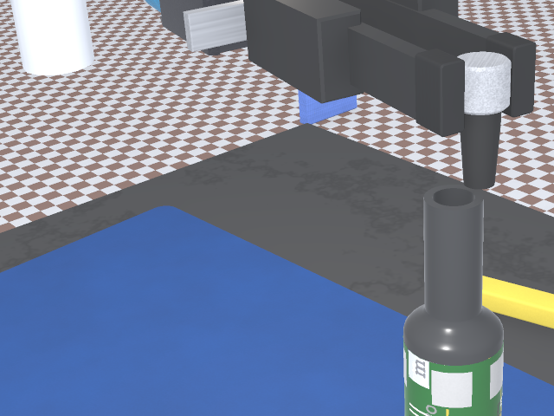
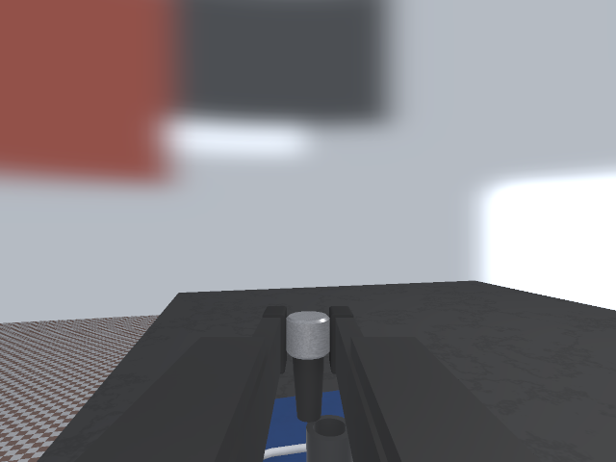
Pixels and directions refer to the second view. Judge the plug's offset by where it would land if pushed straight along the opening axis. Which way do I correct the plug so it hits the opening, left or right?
right
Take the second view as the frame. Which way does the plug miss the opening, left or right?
left
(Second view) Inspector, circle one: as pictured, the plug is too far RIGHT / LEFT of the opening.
Left
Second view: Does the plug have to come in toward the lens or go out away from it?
in
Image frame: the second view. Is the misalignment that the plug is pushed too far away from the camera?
Yes
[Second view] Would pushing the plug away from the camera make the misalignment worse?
Yes
